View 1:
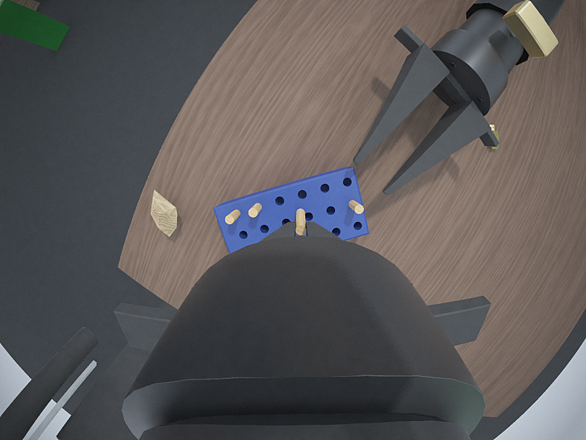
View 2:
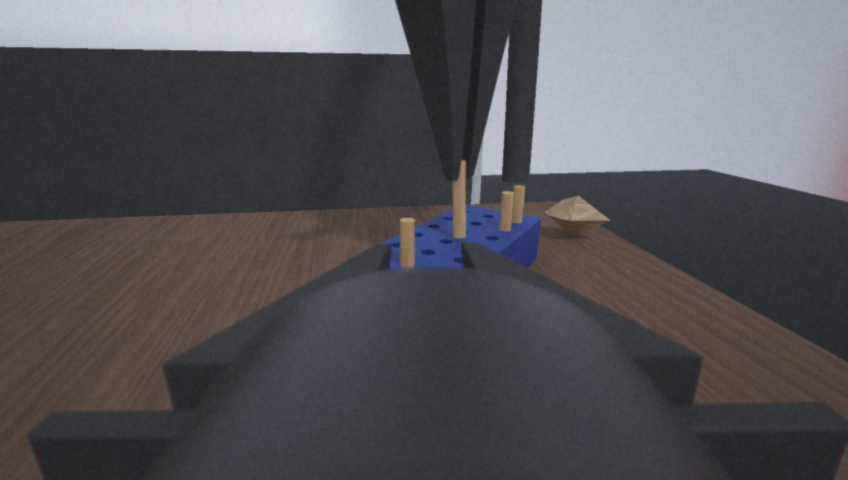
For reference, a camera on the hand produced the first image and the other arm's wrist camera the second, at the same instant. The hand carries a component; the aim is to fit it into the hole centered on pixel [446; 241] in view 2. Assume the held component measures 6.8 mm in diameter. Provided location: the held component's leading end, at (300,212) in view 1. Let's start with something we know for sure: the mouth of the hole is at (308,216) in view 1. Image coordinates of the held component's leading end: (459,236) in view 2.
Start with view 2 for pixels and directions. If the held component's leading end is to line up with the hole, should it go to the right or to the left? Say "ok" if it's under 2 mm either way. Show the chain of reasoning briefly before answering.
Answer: Leading end at (459,236), hole at (446,241)
Gap along the axis ≈ 2.5 mm
Pushed straight in, it lands at (459,240)
Its miss has a component of 13.3 px to the right
Scale that way ≈ 1.85 px/mm
Offset = 13.3 / 1.85 = 7.2 mm
Answer: Left

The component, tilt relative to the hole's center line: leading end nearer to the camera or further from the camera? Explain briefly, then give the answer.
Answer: If it were straight, the component would be seen about 70° from end-on
It's seen about 74° from end-on
Its back end leans 74 - 70 = 4° further from the camera, so its leading end points nearer to the camera
Answer: Nearer
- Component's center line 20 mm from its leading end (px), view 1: (300,220)
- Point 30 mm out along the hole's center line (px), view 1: (310,225)
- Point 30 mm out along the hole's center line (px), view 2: (447,186)
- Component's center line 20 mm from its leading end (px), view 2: (459,199)
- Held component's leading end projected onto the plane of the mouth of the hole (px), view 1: (300,212)

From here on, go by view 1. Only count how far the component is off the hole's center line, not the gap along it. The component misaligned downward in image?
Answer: No

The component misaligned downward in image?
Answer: No

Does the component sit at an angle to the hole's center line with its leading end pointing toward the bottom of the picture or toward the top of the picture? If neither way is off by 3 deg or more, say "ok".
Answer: Up

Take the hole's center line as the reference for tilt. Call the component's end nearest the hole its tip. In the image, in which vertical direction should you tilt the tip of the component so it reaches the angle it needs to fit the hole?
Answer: Down
